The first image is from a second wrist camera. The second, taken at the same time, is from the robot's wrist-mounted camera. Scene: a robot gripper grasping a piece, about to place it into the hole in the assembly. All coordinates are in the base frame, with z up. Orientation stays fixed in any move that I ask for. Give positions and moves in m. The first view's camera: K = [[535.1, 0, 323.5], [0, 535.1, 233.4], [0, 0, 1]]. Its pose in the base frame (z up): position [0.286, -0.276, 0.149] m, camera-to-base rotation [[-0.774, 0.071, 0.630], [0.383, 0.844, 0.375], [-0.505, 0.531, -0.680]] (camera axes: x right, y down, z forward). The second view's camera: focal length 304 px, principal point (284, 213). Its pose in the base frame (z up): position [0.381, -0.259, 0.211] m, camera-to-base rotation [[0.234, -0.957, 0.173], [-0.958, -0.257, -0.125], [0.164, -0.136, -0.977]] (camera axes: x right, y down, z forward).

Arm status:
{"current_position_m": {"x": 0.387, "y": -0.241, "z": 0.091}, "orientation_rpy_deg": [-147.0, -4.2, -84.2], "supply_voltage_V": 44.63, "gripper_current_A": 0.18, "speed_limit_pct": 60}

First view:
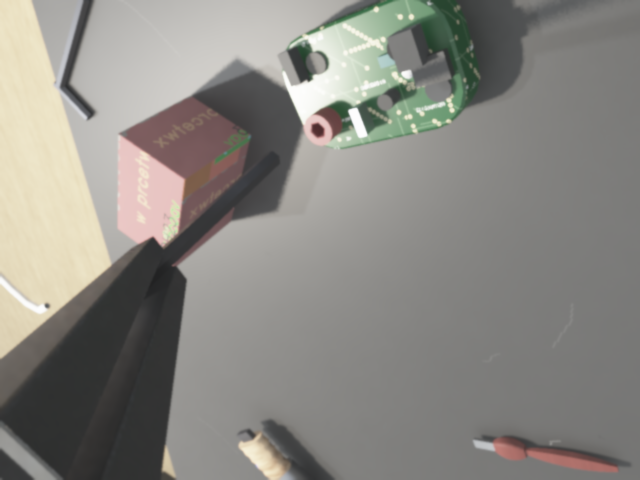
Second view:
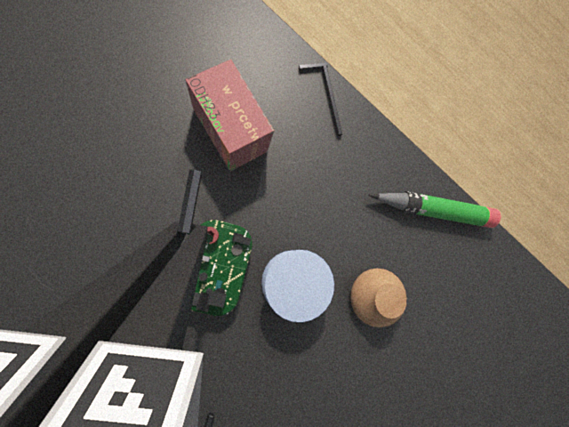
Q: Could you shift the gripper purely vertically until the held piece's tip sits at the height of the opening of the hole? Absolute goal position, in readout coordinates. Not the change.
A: {"x": 0.387, "y": -0.241, "z": 0.065}

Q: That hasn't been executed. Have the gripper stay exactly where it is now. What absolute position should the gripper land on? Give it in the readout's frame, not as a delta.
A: {"x": 0.387, "y": -0.241, "z": 0.091}
